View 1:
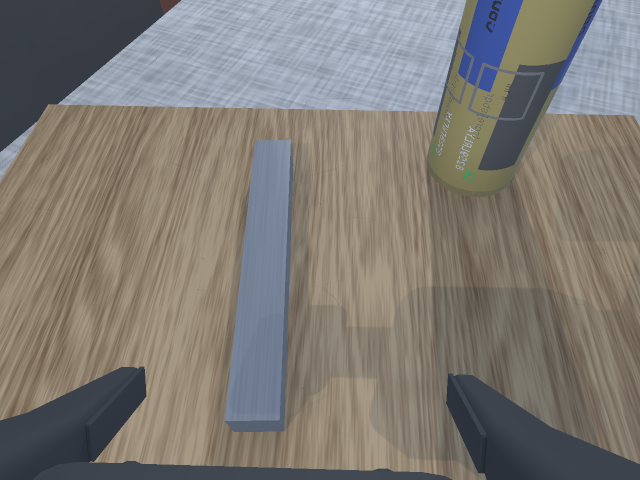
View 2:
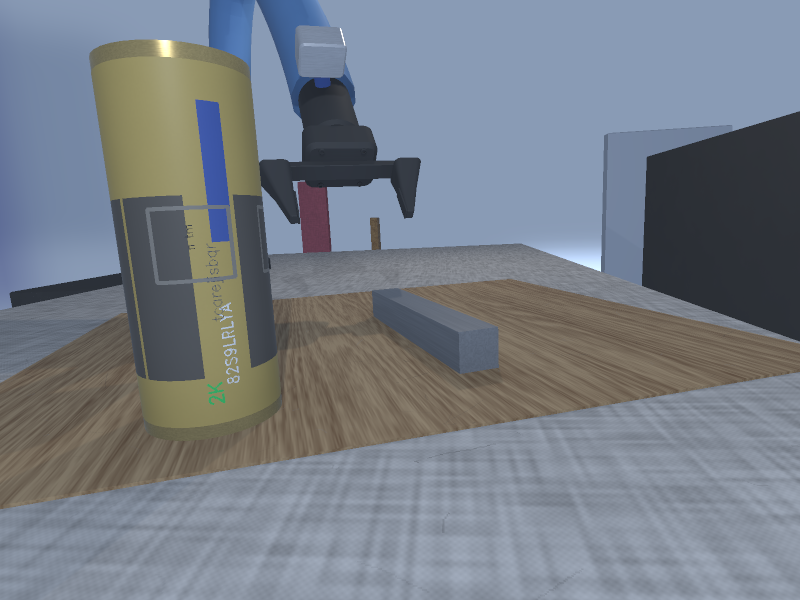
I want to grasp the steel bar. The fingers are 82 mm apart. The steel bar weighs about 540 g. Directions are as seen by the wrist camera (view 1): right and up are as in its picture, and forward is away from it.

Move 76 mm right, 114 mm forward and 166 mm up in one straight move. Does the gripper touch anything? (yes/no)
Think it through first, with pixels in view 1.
Path of the gripper's tip: (294, 384) to (450, 2)
Height above the table: 78 mm to 78 mm
After 141 mm, a finger hits the can at (523, 74).
Answer: yes

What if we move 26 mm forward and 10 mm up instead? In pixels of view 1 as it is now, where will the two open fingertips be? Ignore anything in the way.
(177, 325) and (423, 330)

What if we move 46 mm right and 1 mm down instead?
(312, 383) and (616, 390)

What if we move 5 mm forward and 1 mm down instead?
(152, 380) and (439, 386)
